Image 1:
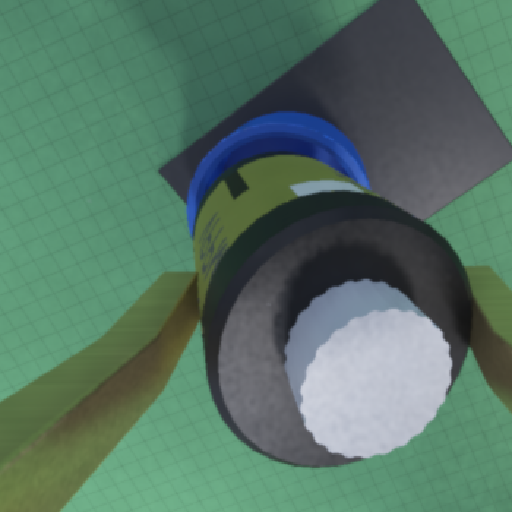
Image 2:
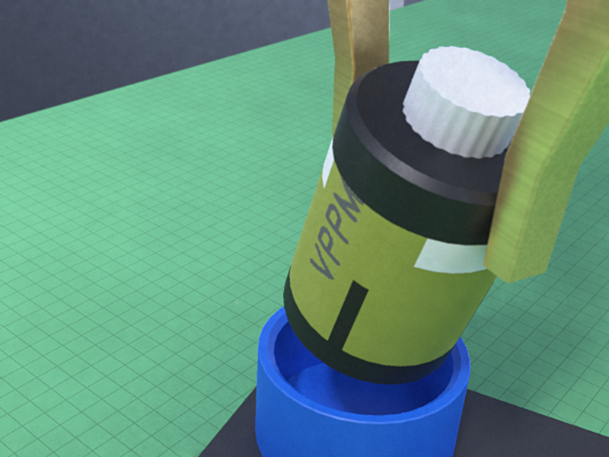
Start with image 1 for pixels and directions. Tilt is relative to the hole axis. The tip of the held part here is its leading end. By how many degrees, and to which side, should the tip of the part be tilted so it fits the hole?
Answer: 16.0° to the right
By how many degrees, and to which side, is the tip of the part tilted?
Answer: 16.0° to the left
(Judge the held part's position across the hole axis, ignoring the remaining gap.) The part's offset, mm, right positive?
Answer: 0.8 mm
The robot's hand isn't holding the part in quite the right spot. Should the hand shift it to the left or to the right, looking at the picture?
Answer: It should shift it to the left.
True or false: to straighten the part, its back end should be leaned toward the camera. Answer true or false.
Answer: false
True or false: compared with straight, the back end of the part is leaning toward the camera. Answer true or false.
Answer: true
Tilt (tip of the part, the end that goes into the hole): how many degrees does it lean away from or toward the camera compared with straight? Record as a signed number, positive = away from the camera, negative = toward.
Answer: 8.2°
